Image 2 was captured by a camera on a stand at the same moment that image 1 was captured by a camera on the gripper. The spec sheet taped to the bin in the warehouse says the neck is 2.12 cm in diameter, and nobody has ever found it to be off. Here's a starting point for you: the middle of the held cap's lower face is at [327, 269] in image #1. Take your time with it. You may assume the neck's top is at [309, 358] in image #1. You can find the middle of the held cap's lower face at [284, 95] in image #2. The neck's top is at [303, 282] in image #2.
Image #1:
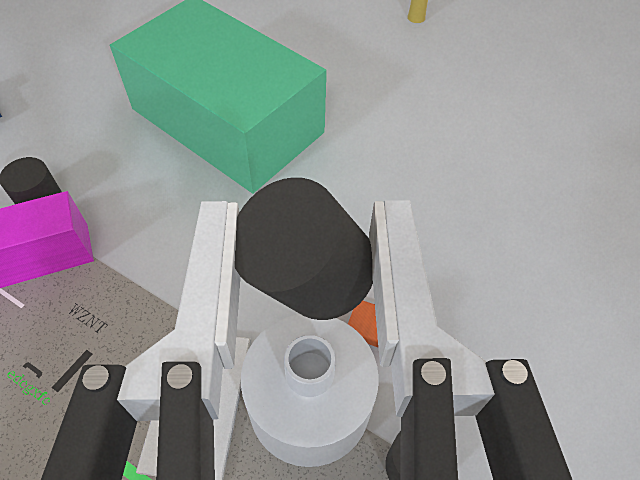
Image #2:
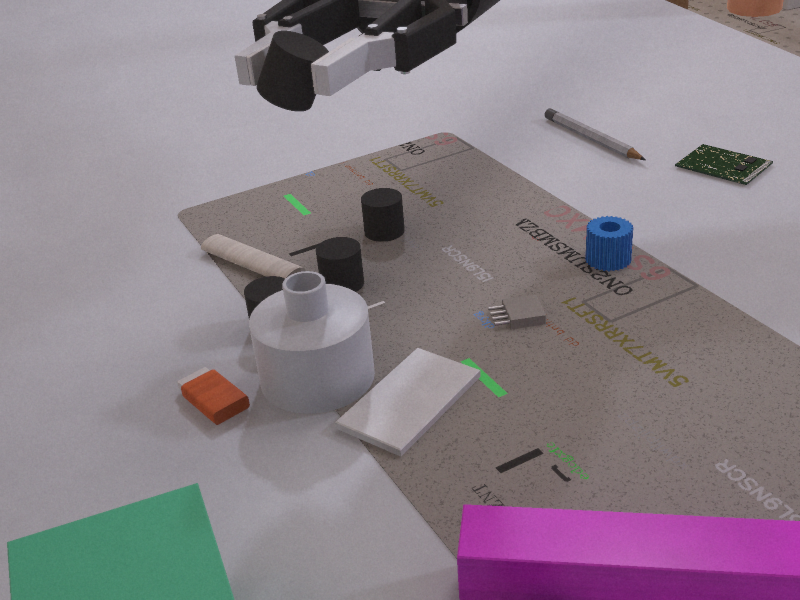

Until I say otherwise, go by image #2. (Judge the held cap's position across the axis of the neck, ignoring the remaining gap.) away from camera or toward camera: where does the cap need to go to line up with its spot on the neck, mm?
toward camera, 12.1 mm

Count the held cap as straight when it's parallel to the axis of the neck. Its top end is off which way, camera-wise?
Toward the camera.

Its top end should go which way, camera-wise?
Away from the camera.

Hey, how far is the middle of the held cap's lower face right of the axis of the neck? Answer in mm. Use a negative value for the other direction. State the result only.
3.8

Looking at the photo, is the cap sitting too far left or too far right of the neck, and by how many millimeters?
Too far right, 3.8 mm

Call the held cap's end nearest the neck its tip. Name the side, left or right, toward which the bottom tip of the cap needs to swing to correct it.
right

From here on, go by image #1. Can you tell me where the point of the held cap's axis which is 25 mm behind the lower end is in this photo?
[283, 232]

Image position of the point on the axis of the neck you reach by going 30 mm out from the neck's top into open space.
[310, 327]

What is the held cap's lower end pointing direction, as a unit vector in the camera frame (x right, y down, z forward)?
[0.39, 0.36, 0.85]

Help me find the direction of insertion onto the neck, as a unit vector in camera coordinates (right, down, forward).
[-0.02, 0.55, 0.83]

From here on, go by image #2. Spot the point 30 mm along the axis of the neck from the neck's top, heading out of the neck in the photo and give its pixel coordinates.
[295, 228]

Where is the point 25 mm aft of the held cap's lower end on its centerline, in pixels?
[301, 46]

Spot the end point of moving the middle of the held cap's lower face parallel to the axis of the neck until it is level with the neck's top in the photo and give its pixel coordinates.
[309, 268]

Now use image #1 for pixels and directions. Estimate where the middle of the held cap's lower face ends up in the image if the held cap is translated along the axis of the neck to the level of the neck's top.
[320, 387]

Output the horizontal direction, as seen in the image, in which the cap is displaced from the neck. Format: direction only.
right

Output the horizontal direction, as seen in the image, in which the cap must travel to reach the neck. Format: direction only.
left

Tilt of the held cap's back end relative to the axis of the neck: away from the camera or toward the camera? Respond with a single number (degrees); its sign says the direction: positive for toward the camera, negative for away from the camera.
11

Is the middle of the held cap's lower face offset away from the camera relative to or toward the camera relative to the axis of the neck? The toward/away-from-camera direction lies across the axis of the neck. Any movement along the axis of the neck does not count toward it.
toward

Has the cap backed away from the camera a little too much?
No
